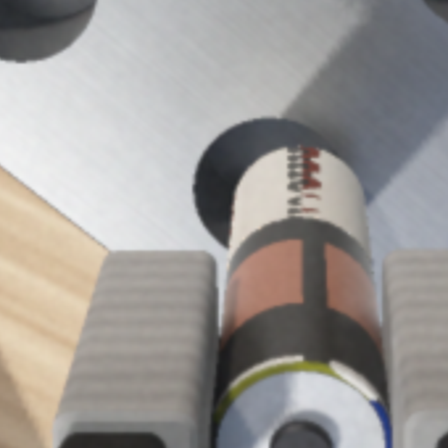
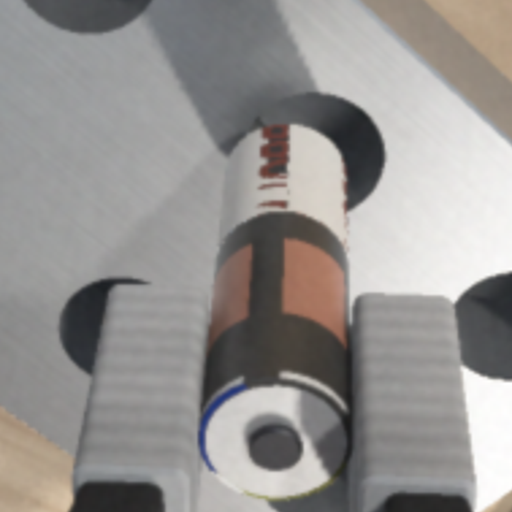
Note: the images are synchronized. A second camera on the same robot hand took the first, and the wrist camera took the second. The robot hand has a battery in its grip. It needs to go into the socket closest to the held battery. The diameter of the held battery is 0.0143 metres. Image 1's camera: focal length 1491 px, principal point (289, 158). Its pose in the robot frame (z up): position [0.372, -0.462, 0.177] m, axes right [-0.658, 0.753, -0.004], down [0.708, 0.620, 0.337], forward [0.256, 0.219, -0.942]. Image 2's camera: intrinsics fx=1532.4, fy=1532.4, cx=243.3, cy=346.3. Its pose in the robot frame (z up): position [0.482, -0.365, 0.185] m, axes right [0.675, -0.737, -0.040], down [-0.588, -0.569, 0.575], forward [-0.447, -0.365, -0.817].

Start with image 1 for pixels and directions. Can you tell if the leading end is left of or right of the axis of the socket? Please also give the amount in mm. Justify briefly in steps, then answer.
Leading end at (299, 207), socket at (269, 190)
Gap along the axis ≈ 5.1 mm
Pushed straight in, it lands at (299, 190)
Its miss has a component of 29.7 px right
Scale that way ≈ 8.95 px/mm
Offset = 29.7 / 8.95 = 3.3 mm
Final answer: right, 3.3 mm
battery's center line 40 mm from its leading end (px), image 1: (300, 384)
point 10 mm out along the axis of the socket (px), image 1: (268, 224)
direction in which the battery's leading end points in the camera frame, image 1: [0.00, -0.34, 0.94]
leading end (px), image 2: (285, 177)
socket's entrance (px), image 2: (313, 157)
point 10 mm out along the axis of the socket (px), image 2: (313, 199)
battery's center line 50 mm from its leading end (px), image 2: (275, 443)
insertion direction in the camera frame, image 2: [0.04, -0.58, 0.82]
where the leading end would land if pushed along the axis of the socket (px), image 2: (286, 156)
